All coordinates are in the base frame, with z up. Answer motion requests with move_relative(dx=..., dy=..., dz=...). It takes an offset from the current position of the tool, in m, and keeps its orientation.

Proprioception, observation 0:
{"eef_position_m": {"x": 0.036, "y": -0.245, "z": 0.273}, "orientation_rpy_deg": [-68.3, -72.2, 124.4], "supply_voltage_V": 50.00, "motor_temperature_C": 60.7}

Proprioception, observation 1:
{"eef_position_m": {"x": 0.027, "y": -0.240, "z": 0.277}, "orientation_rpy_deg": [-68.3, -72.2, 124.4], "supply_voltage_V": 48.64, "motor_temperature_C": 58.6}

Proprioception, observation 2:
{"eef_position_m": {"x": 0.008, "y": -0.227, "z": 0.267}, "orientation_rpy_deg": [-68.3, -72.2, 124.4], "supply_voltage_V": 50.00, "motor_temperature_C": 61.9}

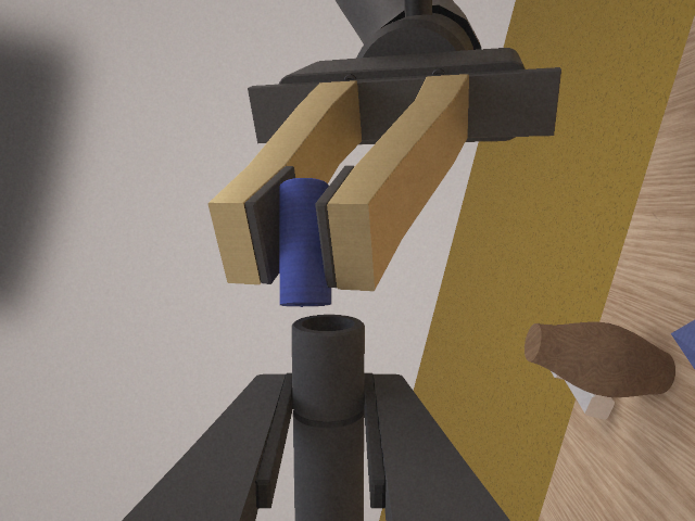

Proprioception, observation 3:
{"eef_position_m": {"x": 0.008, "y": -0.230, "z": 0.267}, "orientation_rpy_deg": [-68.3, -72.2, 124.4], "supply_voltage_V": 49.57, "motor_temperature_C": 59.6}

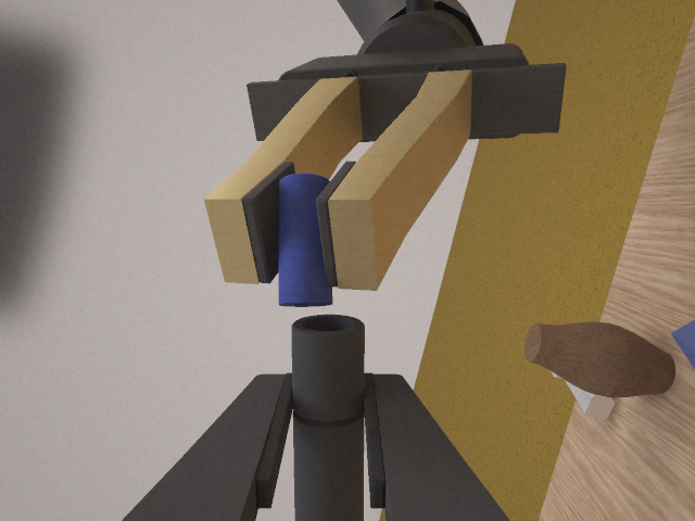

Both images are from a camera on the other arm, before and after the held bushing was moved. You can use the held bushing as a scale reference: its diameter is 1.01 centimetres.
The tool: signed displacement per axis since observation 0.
{"x": -0.028, "y": 0.015, "z": -0.006}

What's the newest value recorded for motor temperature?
59.6 C
